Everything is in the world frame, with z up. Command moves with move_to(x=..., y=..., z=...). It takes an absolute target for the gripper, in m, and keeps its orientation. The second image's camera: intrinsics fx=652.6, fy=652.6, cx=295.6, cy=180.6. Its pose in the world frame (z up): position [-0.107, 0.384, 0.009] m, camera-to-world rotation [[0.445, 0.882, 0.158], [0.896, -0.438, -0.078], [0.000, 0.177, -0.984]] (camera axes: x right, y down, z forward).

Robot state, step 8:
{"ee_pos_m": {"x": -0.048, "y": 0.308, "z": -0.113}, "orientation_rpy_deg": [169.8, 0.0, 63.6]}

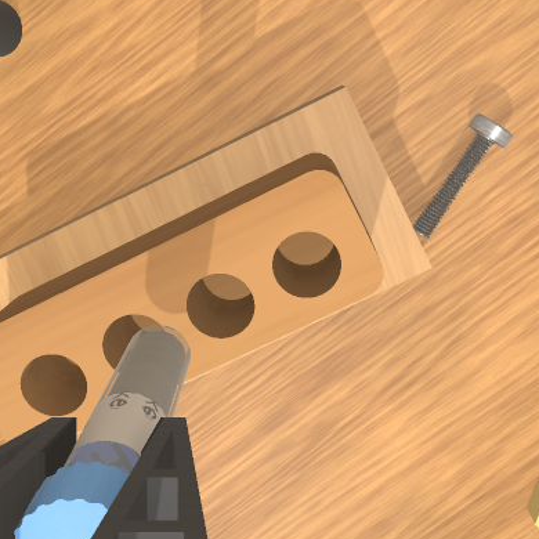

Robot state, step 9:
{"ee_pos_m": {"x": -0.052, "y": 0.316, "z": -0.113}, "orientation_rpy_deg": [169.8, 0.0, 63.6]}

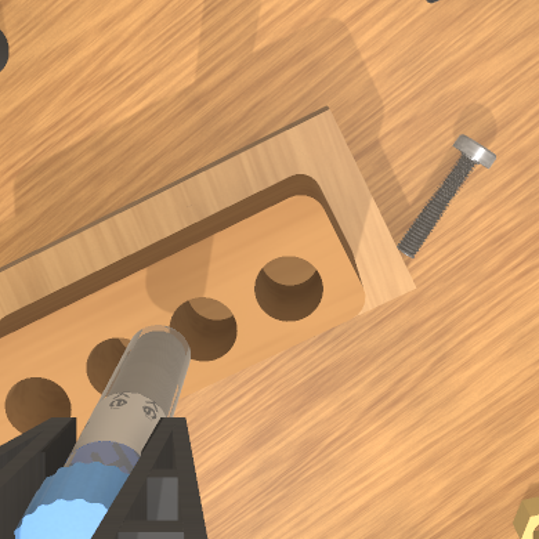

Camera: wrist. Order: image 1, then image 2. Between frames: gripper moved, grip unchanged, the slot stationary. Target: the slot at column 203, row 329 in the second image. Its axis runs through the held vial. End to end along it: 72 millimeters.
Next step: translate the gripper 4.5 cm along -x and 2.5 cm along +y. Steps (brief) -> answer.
Now at {"x": -0.052, "y": 0.316, "z": -0.113}
Move by {"x": -0.045, "y": 0.025, "z": 0.000}
x: -0.052 - 0.045 = -0.097
y: 0.316 + 0.025 = 0.341
z: -0.113 + 0.000 = -0.113
Answer: move_to(x=-0.097, y=0.341, z=-0.113)
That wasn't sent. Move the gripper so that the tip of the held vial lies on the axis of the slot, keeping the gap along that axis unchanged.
move_to(x=-0.048, y=0.325, z=-0.113)
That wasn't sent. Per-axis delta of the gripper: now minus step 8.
{"x": -0.004, "y": 0.008, "z": 0.000}
